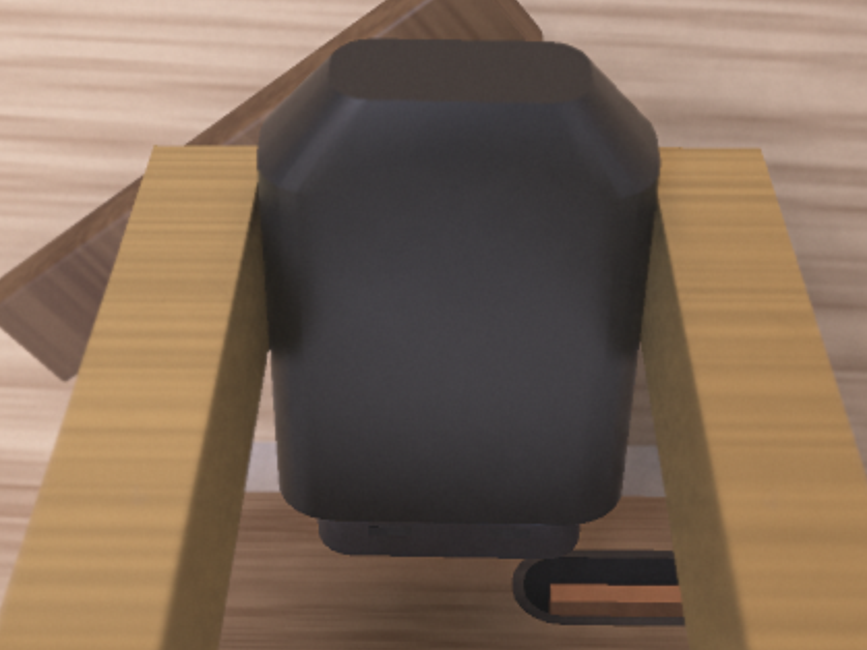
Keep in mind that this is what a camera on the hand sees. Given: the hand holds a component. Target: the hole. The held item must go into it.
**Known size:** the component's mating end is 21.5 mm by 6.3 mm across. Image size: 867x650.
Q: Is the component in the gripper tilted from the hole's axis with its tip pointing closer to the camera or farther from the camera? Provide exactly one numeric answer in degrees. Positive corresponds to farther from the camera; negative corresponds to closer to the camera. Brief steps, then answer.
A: Tip at (448, 530)
30 mm back along its center line: (455, 245)
If it were straight, that would be at (452, 228)
The difference has a component of 15.8 px closer to the camera
At about 7.92 px/mm, that's 15.8 / 7.92 = 2.0 mm
Its tail end leans asin(2.0 / 30) = 4° that way, so its tip points farther from the camera
=> 4

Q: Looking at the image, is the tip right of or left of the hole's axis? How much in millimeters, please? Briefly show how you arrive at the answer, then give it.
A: Tip at (448, 530), hole at (653, 587)
Gap along the axis ≈ 6.3 mm
Pushed straight in, it lands at (448, 583)
Its miss has a component of 205.2 px left
Scale that way ≈ 11.88 px/mm
Offset = 205.2 / 11.88 = 17.3 mm
=> Left, 17.3 mm

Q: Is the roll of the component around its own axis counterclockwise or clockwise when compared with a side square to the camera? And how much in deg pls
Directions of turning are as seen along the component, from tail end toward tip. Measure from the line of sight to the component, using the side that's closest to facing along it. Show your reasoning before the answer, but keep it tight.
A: Across its tip, its midline runs from (319, 527) to (578, 532)
Square to the camera, that would run from (319, 526) to (578, 533)
So it's rolled about 1° counterclockwise
=> Counterclockwise, 1°

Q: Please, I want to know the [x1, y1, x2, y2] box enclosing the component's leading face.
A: [320, 500, 578, 561]

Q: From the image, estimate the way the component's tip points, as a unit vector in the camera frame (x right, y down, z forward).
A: [-0.01, 0.78, 0.62]

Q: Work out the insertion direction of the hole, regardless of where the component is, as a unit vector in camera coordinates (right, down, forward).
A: [0.00, 0.82, 0.57]
